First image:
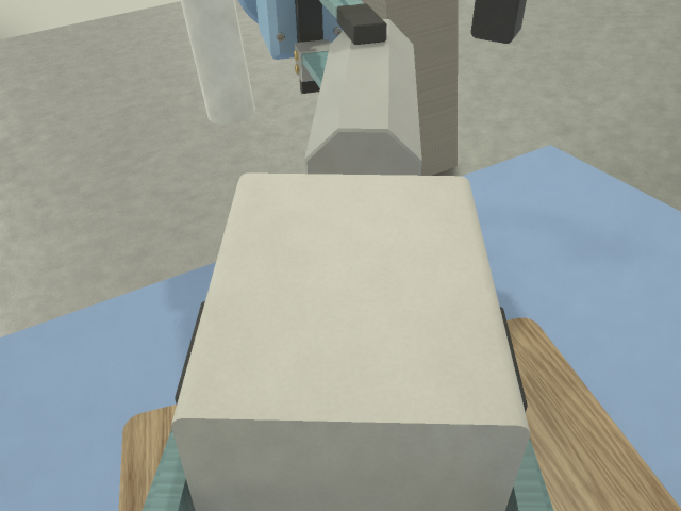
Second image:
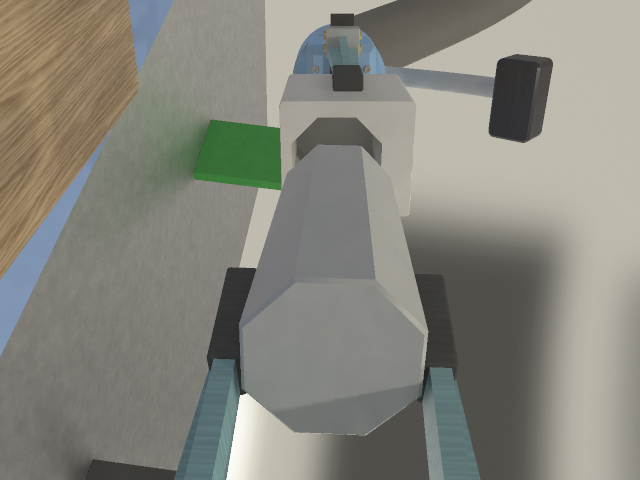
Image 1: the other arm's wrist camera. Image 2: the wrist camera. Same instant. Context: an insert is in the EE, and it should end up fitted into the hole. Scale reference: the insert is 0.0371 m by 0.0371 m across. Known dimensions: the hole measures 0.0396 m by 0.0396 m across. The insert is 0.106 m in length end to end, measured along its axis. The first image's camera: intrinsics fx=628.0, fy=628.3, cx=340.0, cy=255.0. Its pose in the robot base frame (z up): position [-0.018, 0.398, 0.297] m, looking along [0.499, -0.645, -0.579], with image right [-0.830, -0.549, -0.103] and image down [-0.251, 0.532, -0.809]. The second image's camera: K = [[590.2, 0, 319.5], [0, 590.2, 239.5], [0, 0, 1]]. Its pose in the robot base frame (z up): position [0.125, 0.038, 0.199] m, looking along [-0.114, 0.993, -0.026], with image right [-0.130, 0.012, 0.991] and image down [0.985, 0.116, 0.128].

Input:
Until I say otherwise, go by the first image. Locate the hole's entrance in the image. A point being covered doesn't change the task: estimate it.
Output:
(351, 283)
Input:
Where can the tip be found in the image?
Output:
(362, 182)
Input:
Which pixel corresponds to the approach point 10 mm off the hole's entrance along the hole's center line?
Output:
(351, 259)
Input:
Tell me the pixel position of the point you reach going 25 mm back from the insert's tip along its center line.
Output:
(365, 145)
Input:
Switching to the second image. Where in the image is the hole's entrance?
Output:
(336, 161)
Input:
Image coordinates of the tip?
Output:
(337, 194)
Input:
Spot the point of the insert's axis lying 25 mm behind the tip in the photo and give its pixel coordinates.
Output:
(336, 218)
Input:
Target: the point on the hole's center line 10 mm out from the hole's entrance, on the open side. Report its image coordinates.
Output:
(336, 169)
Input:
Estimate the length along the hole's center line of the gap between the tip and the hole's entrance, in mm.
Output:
49.2
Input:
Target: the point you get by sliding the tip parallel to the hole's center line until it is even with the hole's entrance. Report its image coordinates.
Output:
(335, 154)
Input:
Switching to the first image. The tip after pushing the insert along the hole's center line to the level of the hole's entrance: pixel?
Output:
(363, 285)
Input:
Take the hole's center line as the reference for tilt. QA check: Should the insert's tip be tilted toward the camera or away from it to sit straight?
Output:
The tip should be tilted 2° away from the camera.
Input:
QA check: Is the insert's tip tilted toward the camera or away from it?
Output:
The tip is tilted 2° toward the camera.
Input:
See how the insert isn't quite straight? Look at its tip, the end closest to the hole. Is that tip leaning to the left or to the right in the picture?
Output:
Left
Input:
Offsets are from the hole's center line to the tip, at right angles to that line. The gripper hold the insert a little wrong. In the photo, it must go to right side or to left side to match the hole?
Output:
Left side
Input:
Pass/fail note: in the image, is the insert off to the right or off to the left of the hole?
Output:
Off to the right
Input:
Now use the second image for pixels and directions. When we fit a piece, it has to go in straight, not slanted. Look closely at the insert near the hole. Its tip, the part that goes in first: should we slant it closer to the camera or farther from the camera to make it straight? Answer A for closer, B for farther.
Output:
A
